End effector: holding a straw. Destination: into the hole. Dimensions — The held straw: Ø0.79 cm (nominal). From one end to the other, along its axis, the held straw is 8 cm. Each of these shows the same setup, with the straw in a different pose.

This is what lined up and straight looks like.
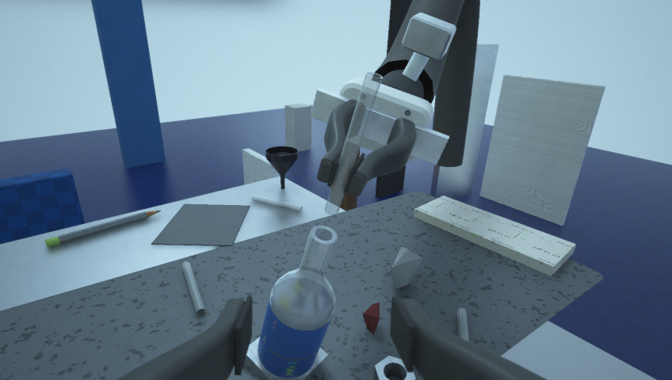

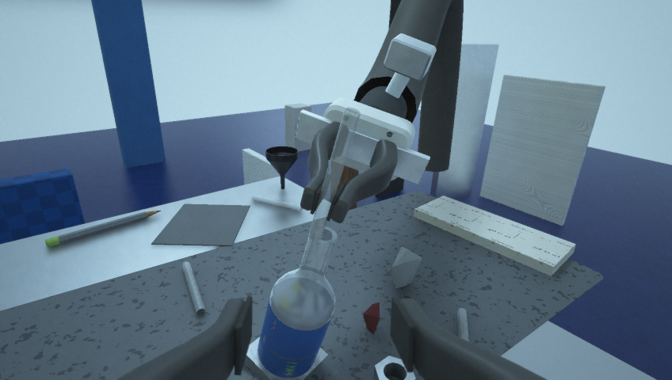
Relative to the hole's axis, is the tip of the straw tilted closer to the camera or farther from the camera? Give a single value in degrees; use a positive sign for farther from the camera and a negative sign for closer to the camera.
0
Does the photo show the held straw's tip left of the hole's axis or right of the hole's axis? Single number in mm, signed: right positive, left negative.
-4.6
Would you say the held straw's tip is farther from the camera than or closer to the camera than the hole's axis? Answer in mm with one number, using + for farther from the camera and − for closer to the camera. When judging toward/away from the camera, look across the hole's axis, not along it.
-4.5
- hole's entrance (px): (323, 234)
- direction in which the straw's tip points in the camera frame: [-0.25, 0.81, 0.53]
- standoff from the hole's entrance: 0.1 mm

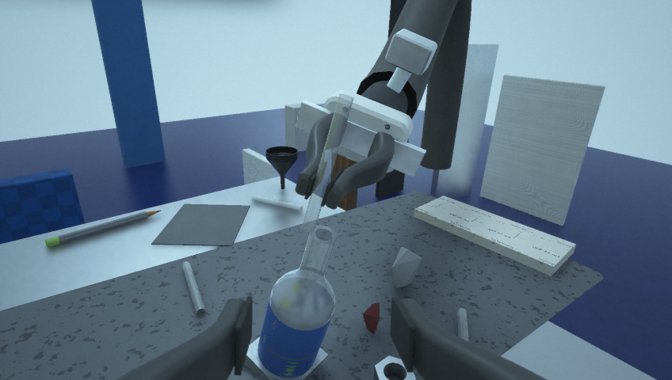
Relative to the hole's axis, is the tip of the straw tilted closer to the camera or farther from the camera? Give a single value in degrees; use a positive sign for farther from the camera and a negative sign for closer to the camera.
-15
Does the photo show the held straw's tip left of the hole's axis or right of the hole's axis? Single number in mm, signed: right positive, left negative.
-9.8
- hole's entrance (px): (323, 234)
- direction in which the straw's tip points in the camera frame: [-0.28, 0.92, 0.29]
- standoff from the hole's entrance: 1.2 mm

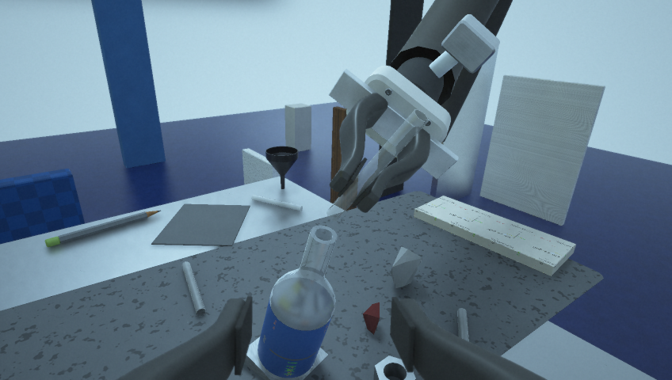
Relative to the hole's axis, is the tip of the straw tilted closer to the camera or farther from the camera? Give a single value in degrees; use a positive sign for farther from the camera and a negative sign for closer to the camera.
10
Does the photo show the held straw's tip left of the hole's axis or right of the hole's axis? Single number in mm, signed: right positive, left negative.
1.4
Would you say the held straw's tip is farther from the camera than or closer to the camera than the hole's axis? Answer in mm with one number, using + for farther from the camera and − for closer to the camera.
1.0
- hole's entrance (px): (323, 234)
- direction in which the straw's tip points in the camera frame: [-0.50, 0.59, 0.64]
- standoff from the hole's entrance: 14.9 mm

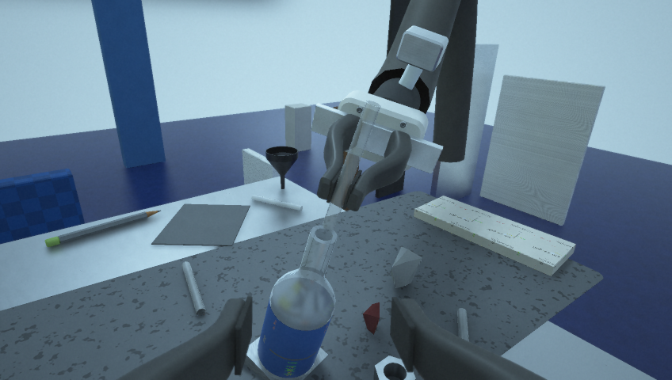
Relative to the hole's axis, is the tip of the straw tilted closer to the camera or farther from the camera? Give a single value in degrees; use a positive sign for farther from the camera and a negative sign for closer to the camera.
-2
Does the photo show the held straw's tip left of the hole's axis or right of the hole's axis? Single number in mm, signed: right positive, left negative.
1.2
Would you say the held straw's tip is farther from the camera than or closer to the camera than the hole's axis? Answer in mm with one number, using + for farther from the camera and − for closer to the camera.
7.1
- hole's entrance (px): (323, 234)
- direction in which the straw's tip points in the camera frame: [-0.29, 0.82, 0.50]
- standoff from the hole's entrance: 1.8 mm

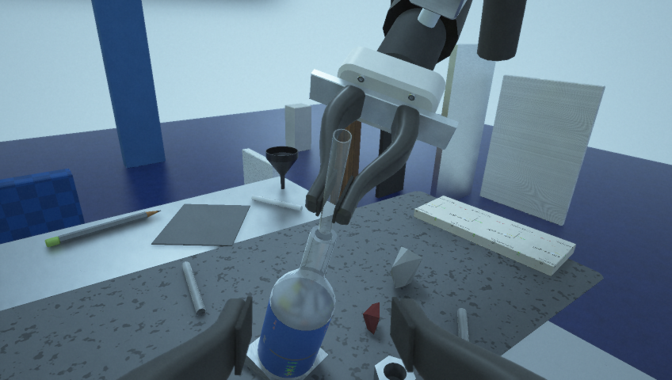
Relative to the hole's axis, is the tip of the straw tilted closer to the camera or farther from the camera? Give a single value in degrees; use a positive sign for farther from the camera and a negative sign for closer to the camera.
23
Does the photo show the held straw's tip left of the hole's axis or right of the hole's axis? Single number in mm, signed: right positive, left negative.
-0.2
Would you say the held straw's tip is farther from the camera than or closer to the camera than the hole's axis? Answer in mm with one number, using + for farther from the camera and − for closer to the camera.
0.1
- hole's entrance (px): (323, 234)
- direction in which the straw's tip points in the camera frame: [-0.11, 0.57, 0.81]
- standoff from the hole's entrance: 4.4 mm

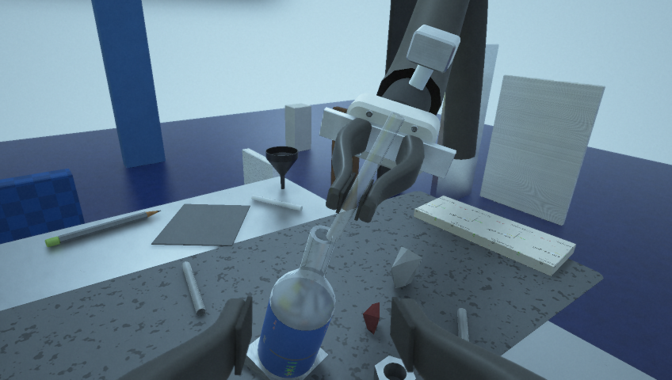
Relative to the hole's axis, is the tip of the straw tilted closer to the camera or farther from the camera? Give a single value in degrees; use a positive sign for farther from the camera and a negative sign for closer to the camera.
-9
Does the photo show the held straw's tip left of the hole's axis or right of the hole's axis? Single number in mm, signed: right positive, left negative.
5.4
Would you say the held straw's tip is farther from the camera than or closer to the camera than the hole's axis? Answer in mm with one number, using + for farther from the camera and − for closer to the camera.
-3.9
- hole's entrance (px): (323, 234)
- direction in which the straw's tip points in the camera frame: [-0.42, 0.82, 0.39]
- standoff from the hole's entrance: 2.2 mm

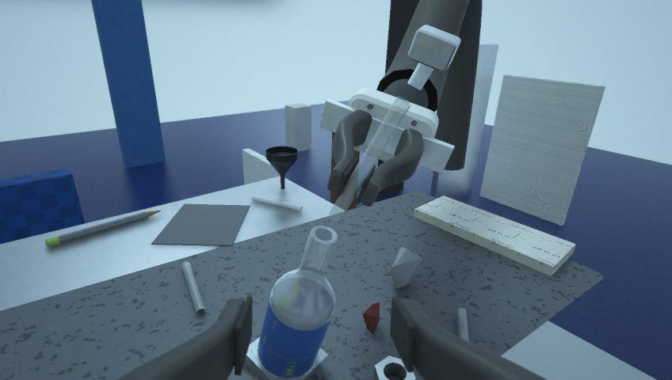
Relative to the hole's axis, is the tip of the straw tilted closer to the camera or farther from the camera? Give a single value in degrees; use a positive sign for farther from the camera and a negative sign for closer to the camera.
2
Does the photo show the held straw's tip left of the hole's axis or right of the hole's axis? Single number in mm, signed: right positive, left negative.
3.2
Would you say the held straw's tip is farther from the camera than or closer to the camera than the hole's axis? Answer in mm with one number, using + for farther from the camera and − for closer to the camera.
6.1
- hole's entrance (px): (323, 234)
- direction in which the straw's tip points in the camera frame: [-0.41, 0.73, 0.55]
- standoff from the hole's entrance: 10.7 mm
